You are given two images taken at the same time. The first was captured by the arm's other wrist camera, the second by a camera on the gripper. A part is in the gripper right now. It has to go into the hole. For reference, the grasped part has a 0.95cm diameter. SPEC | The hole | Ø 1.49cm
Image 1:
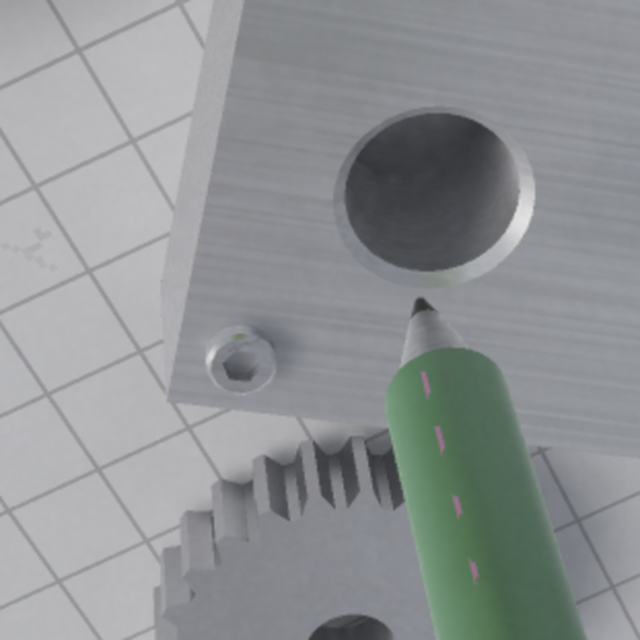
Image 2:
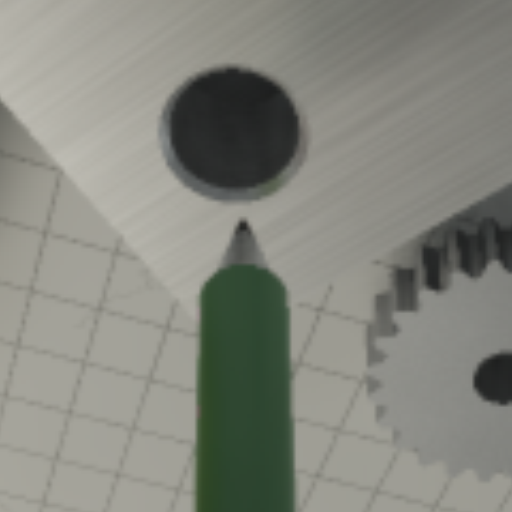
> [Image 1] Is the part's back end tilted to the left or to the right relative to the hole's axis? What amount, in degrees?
0°
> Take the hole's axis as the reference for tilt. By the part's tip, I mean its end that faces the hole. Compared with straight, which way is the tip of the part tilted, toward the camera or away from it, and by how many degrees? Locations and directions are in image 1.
Toward the camera, 2°
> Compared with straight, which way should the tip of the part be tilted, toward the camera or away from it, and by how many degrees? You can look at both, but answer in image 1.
Away from the camera, 2°
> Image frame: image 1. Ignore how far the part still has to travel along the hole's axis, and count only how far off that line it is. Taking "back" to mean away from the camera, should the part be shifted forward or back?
forward
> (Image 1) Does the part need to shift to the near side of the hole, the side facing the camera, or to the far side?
near
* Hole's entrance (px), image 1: (434, 199)
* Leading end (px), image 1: (420, 302)
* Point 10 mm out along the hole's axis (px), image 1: (450, 255)
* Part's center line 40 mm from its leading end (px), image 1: (504, 614)
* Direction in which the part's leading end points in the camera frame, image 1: [-0.19, -0.54, 0.82]
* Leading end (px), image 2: (243, 222)
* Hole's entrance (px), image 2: (233, 136)
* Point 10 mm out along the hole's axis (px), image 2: (230, 185)
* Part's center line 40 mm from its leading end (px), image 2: (244, 468)
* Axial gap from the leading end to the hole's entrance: 10.1 mm
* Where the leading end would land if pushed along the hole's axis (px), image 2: (246, 172)
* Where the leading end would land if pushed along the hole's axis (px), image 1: (405, 244)
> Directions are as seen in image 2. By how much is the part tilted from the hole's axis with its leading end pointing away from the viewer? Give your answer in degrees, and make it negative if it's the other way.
-1
